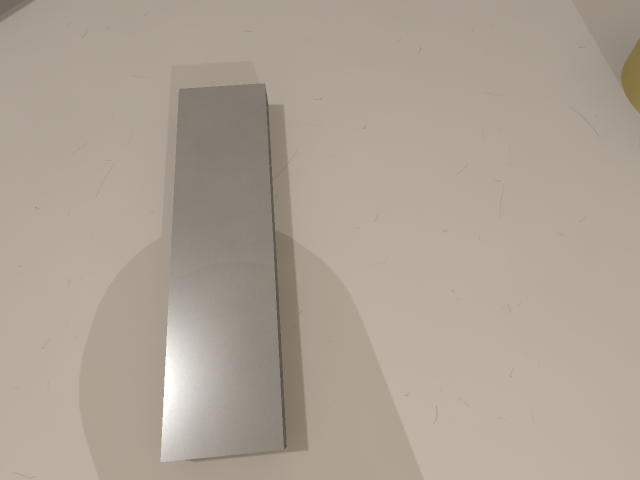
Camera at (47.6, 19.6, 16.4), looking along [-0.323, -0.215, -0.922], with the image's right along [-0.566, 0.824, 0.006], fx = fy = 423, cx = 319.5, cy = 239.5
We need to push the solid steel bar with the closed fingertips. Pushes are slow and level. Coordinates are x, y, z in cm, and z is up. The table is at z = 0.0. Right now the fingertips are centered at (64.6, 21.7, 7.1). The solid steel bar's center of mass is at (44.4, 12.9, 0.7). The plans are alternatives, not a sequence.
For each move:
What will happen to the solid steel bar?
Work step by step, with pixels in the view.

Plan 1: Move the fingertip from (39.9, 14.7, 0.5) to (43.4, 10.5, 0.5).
Center of mass: (226, 244)
Path: (325, 188) to (196, 198)
Looking along the push, its line passes 2.4 cm right of the center of mass.
Pushing on the right turns it counterclockwise.
Answer: It slides, and turns counterclockwise by about 40° (seen from above).

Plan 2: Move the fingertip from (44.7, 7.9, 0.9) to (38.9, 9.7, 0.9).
Center of mass: (226, 244)
Path: (126, 185) to (247, 114)
Looking along the push, its line passes 4.7 cm left of the center of mass.
Pushing on the left turns it clockwise.
Answer: It slides, and turns clockwise by about 25° (seen from above).

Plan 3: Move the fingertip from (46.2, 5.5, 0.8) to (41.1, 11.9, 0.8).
Center of mass: (226, 244)
Path: (62, 183) to (256, 173)
Looking along the push, its line passes 3.2 cm left of the center of mass.
Pushing on the left turns it clockwise.
Answer: It slides, and turns clockwise by about 30° (seen from above).

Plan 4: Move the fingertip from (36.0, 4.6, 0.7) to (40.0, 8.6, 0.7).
Center of mass: (226, 244)
Path: (204, 30) to (213, 119)
Looking along the push, its line passes 0.1 cm left of the center of mass.
That leaves almost no lever to turn it.
Answer: It slides along with almost no turn.

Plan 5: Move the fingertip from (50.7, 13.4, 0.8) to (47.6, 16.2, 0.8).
Center of mass: (226, 244)
Path: (121, 389) to (237, 359)
Looking along the push, its line passes 4.5 cm right of the center of mass.
Pushing on the right turns it counterclockwise.
Answer: It slides, and turns counterclockwise by about 20° (seen from above).
